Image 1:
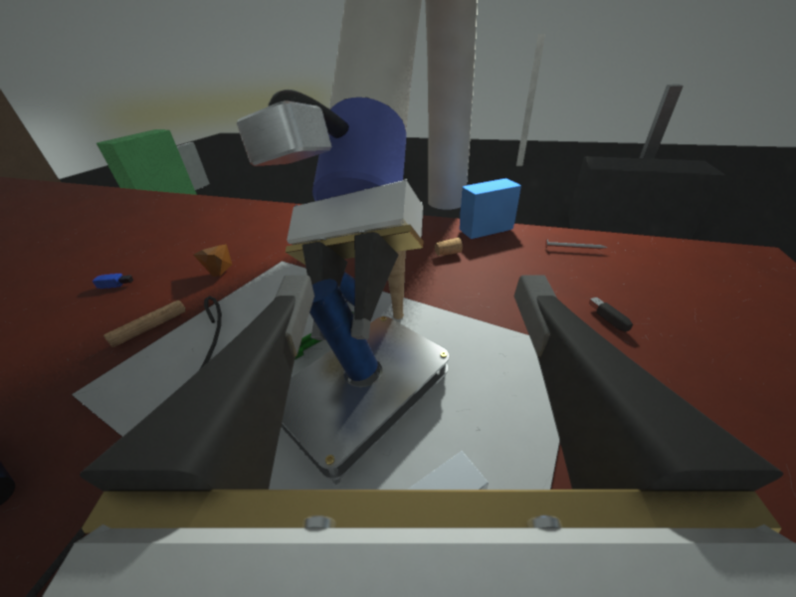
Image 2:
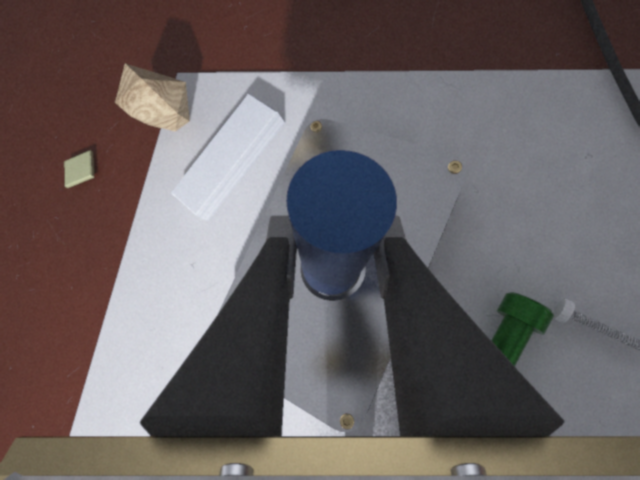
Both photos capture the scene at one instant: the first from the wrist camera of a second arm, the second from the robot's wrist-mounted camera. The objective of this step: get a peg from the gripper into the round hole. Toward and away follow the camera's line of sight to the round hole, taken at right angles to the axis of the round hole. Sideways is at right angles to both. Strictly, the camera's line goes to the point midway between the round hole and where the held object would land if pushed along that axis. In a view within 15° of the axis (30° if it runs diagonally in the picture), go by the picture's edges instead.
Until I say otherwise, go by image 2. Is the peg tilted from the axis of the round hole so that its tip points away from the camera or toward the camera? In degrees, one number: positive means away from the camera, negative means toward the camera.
+12
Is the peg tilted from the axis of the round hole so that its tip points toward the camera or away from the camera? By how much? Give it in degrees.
12° away
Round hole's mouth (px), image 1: (363, 371)
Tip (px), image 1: (362, 368)
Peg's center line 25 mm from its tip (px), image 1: (349, 344)
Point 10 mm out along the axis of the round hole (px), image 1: (361, 362)
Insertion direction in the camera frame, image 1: [0.04, 0.80, 0.60]
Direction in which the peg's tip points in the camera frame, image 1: [0.31, 0.78, 0.55]
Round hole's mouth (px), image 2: (332, 266)
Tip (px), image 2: (331, 266)
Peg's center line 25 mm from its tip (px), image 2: (333, 252)
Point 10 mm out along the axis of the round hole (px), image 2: (326, 263)
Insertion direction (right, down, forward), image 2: [0.27, 0.21, 0.94]
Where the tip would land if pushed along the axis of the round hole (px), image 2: (333, 267)
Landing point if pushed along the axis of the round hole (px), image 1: (362, 371)
